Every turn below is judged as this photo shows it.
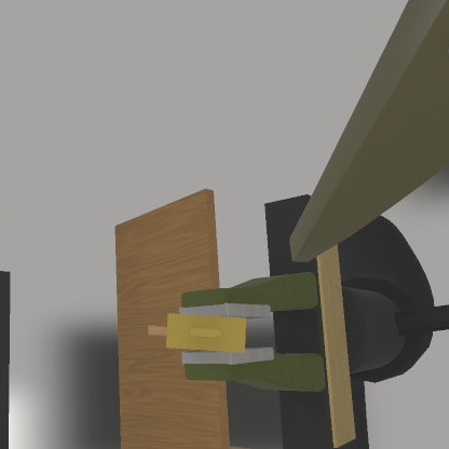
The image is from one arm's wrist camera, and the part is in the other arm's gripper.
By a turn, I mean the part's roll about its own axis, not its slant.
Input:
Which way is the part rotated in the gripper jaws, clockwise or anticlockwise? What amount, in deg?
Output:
6° clockwise

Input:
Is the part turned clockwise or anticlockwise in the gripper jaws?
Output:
Clockwise
